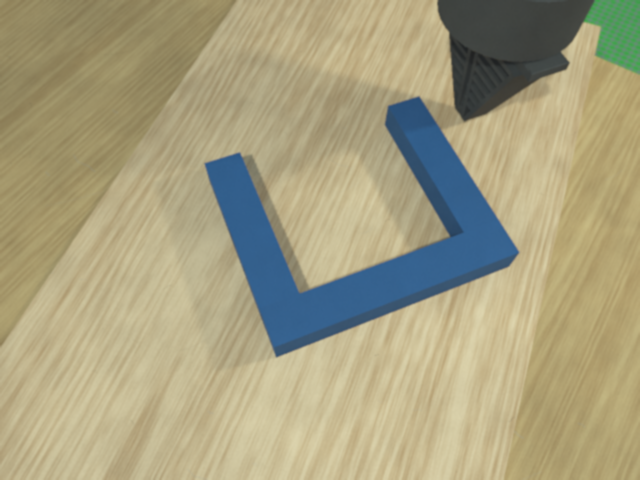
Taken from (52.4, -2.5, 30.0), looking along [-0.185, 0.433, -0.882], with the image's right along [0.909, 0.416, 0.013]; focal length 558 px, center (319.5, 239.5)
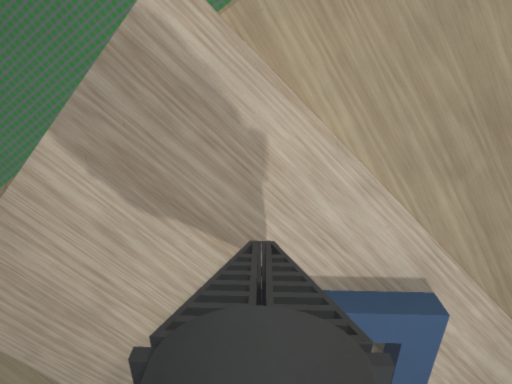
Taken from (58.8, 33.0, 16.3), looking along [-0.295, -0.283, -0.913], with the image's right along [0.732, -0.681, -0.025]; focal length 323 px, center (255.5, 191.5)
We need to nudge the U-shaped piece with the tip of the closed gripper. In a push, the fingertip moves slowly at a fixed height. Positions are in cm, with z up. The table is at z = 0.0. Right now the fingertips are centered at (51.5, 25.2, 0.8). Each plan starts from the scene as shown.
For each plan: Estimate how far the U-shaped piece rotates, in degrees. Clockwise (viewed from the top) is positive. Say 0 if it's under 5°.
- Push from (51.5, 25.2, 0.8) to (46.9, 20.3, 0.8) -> -14
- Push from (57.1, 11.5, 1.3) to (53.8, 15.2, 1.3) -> -15
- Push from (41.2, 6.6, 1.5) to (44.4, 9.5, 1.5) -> 0
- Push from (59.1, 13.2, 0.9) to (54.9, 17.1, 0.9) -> -17
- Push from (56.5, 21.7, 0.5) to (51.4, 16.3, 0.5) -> 0
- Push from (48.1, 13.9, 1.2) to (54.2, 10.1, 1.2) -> 0
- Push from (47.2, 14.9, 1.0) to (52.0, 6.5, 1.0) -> 0
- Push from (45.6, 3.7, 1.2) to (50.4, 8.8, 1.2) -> -16
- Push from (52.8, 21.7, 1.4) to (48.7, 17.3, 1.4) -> -9
